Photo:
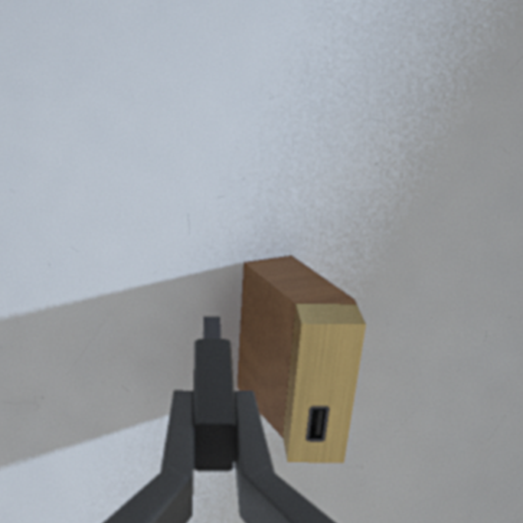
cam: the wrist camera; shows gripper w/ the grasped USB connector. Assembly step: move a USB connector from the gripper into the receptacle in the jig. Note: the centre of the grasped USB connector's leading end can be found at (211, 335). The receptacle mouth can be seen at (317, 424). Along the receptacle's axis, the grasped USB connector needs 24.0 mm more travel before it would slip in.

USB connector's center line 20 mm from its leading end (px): (212, 380)
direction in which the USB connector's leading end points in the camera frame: [-0.01, -0.64, 0.77]
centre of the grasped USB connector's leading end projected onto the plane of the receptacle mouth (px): (209, 298)
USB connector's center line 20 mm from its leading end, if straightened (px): (213, 372)
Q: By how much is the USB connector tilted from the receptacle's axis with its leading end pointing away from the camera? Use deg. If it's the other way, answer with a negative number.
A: -6
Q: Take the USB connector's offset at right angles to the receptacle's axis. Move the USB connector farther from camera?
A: Yes
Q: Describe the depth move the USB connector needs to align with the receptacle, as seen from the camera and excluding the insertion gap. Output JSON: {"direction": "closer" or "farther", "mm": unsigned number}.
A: {"direction": "farther", "mm": 51.0}
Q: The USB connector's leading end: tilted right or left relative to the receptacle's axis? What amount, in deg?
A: right, 2°
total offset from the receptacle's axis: 57.2 mm
